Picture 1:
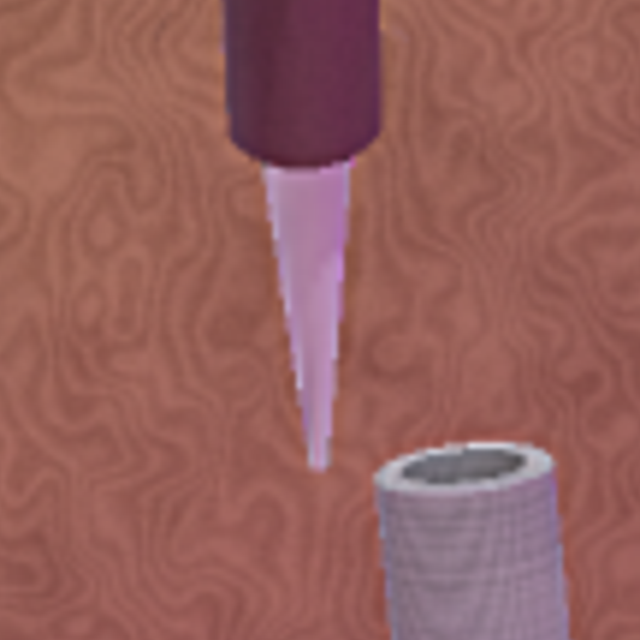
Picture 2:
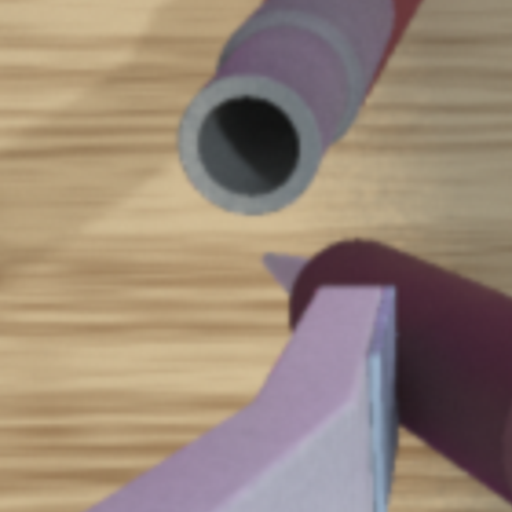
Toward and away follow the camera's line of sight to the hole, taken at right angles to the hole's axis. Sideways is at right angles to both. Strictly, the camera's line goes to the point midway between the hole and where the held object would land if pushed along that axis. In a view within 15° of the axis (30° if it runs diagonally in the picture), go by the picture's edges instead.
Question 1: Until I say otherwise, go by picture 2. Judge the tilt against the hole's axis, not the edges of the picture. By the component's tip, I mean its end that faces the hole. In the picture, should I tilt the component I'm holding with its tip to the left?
No
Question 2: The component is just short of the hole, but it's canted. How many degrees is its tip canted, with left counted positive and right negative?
+14°
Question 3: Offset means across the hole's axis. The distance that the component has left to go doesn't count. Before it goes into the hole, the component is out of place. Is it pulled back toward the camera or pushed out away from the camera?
Pushed out
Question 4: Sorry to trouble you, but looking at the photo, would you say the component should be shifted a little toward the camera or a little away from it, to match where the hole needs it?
toward
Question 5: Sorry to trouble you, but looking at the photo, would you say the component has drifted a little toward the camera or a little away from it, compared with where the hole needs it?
away
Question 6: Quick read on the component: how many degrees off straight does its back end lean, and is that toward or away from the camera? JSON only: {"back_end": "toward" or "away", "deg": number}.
{"back_end": "toward", "deg": 17}
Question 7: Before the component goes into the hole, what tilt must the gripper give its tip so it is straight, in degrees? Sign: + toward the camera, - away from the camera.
+17°
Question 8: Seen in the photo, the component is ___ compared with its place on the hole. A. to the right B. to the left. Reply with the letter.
A
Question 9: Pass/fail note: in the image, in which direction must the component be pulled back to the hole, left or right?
Left
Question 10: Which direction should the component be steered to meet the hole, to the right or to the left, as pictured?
It should be steered to the left.
